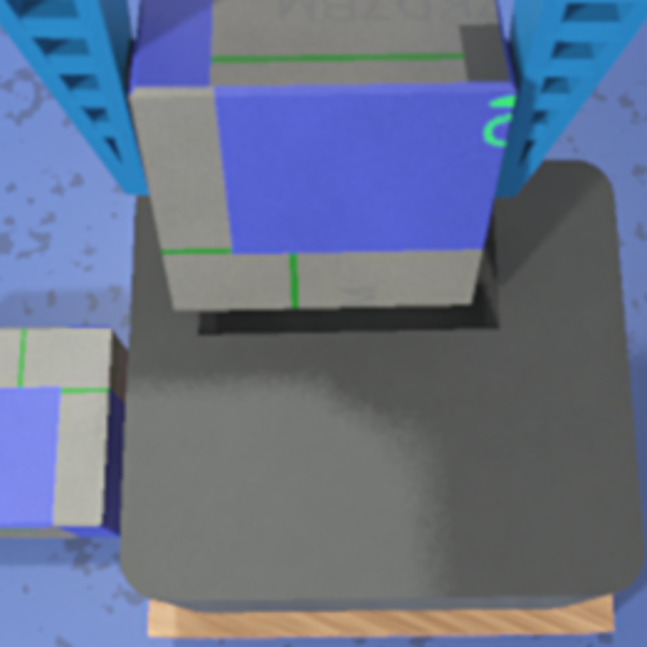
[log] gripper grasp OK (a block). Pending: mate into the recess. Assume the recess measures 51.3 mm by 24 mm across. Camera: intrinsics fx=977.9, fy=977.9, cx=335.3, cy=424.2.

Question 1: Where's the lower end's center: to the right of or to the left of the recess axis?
left
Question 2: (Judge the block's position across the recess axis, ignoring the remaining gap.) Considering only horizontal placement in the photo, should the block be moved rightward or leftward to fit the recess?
It should be moved rightward.
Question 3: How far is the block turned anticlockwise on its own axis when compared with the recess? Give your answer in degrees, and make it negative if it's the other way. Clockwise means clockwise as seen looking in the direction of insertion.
2
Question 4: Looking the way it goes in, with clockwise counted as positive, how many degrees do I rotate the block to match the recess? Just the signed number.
+2
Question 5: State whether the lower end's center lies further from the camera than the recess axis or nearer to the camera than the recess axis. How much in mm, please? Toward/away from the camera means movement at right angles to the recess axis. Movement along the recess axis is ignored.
0.3 mm nearer
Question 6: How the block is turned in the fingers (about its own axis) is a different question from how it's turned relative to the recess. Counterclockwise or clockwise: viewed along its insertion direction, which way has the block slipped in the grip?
It has slipped counterclockwise in the grip.
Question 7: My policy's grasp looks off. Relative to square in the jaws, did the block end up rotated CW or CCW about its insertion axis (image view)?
CCW
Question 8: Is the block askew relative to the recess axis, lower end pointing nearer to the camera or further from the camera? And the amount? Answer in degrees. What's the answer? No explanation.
17° nearer
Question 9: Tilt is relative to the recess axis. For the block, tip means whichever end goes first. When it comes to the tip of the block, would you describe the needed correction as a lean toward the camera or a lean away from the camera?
Away
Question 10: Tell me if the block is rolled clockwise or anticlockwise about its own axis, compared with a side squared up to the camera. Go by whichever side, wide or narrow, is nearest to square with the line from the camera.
anticlockwise
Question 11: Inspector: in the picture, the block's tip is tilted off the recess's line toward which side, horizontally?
Left
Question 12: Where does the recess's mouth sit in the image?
(347, 266)
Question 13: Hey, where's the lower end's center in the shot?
(321, 260)
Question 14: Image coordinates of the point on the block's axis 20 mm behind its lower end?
(321, 174)
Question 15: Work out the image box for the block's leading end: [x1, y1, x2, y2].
[179, 215, 464, 309]
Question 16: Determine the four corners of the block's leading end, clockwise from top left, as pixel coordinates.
(184, 220), (453, 215), (464, 303), (179, 309)
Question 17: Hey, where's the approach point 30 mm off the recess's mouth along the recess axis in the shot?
(342, 184)
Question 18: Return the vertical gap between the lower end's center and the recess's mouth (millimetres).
4.3
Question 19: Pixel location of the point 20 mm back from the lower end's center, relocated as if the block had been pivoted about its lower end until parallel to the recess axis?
(314, 207)
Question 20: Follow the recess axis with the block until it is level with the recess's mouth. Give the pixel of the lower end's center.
(322, 270)
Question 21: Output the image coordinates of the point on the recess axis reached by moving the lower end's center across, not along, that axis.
(346, 256)
